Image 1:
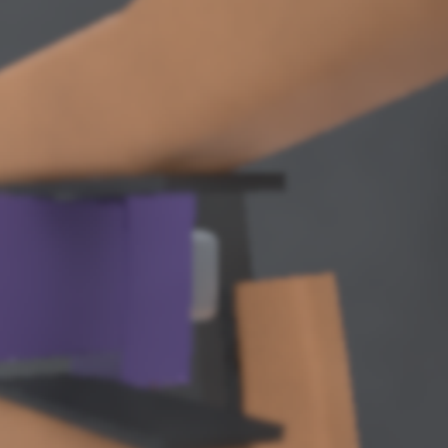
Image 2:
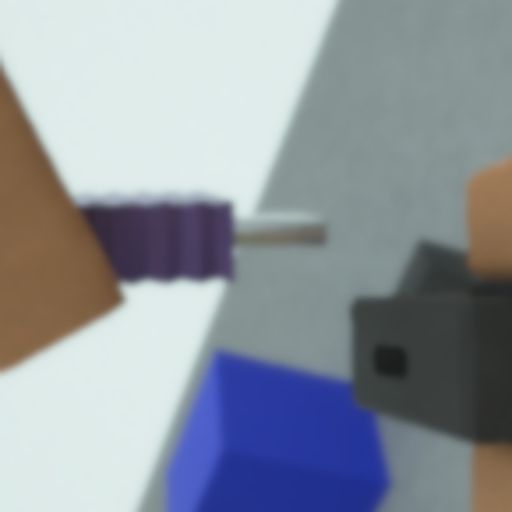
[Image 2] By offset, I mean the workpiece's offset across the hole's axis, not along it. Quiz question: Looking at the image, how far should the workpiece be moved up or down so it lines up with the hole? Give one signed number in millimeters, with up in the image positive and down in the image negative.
-11.2 mm
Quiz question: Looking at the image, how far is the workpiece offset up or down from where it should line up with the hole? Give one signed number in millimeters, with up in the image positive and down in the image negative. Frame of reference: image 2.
+11.2 mm
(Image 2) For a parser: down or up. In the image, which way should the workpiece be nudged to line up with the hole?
down
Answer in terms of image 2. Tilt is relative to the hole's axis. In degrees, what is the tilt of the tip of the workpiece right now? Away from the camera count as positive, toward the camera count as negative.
-2°
